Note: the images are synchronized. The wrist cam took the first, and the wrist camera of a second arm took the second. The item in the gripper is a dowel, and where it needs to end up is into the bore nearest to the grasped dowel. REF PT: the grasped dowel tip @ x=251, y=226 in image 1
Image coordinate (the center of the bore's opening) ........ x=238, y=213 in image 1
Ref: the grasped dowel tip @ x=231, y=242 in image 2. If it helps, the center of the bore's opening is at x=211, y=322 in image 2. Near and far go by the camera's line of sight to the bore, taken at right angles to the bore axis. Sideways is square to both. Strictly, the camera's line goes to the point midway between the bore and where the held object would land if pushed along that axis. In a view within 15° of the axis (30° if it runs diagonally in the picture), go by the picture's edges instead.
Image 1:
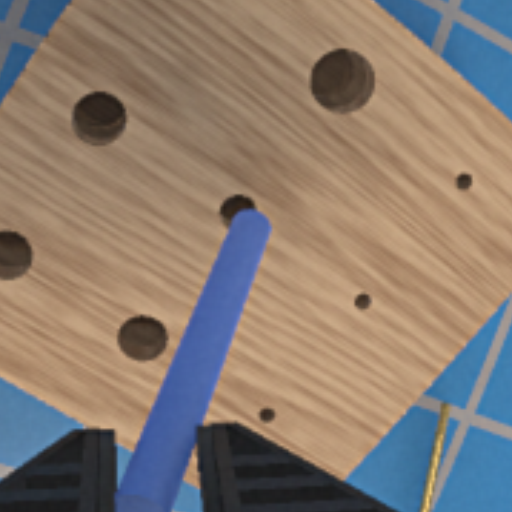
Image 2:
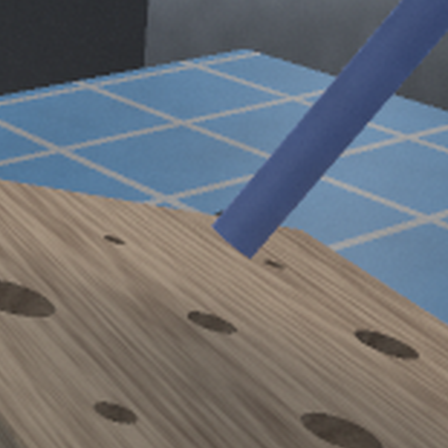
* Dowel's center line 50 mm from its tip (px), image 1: x=183, y=398
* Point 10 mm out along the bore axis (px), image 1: x=243, y=227
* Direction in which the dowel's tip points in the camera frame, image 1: [0.20, -0.67, 0.71]
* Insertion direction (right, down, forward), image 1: [-0.11, -0.51, 0.85]
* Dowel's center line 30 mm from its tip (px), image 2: x=376, y=72
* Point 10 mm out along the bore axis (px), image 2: x=234, y=260
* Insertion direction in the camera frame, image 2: [-0.25, 0.88, 0.41]
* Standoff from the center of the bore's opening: 12.5 mm
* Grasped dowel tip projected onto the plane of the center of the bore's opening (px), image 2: x=202, y=320
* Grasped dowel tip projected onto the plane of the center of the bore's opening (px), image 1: x=244, y=208
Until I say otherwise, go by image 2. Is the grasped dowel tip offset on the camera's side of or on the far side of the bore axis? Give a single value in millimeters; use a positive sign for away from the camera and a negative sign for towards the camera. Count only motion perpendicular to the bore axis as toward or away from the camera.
-0.5
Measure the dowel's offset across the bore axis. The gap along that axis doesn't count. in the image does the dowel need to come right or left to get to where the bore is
right
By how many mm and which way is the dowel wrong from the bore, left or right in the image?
1.4 mm left
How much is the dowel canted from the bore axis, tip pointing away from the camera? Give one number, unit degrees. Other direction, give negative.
-7
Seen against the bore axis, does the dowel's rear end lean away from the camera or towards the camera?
Away
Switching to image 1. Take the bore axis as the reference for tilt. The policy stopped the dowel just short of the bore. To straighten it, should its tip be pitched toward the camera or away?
Its tip should be pitched away from the camera.
